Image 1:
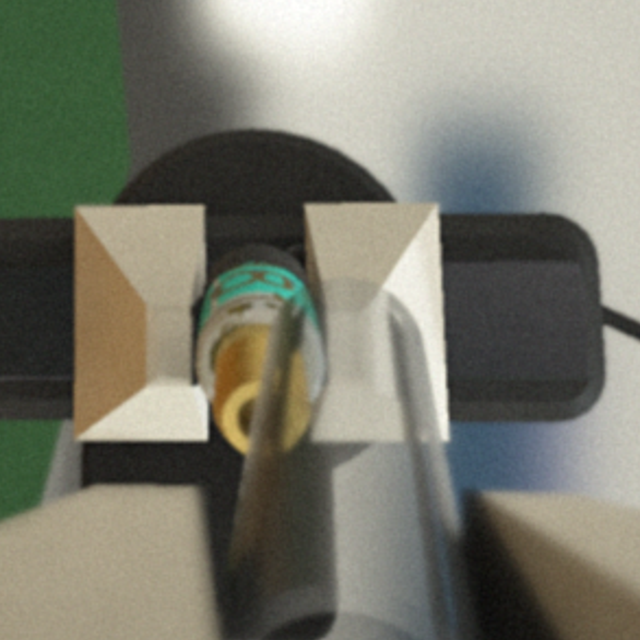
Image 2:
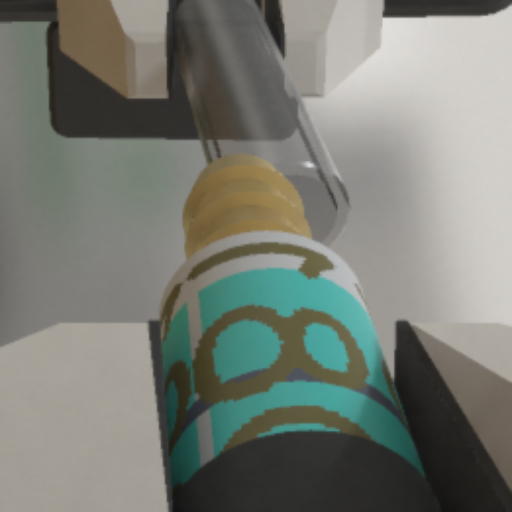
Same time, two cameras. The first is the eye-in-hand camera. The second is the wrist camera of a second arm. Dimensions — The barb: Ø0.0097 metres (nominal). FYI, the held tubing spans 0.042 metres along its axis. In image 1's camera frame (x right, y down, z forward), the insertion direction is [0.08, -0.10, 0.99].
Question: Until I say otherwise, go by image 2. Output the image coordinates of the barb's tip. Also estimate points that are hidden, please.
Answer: (238, 193)
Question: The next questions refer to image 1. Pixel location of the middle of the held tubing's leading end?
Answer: (344, 350)
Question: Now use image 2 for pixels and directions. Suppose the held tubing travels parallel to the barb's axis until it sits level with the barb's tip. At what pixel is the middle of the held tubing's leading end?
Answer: (311, 307)
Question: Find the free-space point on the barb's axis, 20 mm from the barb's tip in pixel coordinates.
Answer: (218, 83)
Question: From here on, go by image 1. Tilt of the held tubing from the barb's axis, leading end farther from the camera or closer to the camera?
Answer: Closer
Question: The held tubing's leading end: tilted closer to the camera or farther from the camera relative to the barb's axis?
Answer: Closer
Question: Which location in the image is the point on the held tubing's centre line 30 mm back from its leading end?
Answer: (345, 560)
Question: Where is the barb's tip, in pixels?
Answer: (261, 419)
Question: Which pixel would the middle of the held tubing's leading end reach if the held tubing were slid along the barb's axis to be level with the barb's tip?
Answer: (331, 302)
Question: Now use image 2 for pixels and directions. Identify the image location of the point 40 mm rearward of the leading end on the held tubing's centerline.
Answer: (219, 34)
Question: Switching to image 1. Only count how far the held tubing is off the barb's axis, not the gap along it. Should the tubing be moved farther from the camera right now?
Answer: Yes
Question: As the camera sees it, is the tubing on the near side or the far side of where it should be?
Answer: the near side
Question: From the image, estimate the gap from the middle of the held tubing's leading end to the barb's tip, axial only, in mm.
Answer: 14 mm
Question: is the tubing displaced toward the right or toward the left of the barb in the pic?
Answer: toward the right
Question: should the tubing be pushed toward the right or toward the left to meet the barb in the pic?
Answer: toward the left
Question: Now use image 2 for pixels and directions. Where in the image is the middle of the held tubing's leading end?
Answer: (288, 216)
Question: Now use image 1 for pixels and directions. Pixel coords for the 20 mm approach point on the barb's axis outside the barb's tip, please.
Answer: (266, 521)
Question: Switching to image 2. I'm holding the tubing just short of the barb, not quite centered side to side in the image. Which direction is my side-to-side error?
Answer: Rightward.
